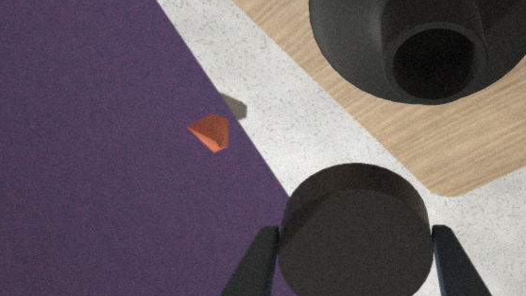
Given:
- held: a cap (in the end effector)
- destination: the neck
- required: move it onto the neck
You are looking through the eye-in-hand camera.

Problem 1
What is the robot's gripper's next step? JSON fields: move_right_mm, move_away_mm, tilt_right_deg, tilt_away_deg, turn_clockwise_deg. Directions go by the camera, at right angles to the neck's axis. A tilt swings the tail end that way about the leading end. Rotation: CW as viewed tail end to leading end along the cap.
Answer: {"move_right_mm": 21.7, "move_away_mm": -5.9, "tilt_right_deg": -2, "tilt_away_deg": 17, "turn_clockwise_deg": 0}
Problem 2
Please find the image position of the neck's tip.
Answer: (435, 65)
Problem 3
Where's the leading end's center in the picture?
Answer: (355, 226)
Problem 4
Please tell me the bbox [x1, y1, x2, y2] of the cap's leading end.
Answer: [282, 162, 428, 284]
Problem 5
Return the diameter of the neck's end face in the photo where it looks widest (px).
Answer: 102 px
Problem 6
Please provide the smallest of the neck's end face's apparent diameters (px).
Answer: 82 px
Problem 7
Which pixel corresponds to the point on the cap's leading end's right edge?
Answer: (428, 220)
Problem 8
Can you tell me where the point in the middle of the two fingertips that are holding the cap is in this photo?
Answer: (355, 231)
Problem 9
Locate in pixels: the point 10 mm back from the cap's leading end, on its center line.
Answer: (355, 253)
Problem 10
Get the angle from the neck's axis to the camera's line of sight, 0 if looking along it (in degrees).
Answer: 37°
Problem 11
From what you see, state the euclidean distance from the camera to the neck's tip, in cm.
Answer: 18.0 cm
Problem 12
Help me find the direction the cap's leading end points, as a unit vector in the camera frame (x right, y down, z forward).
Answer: [-0.03, -0.52, 0.85]
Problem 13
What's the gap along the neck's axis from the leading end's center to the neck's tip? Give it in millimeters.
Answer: 48 mm
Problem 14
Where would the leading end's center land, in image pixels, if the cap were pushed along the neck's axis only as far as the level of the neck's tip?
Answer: (355, 89)
